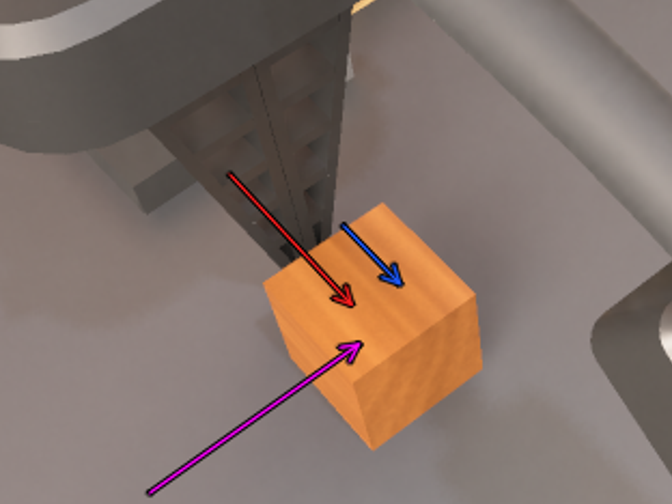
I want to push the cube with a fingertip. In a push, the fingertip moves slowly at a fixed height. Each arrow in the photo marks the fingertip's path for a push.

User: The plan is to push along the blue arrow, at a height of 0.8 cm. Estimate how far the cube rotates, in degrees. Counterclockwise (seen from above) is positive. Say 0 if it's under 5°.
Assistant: -7
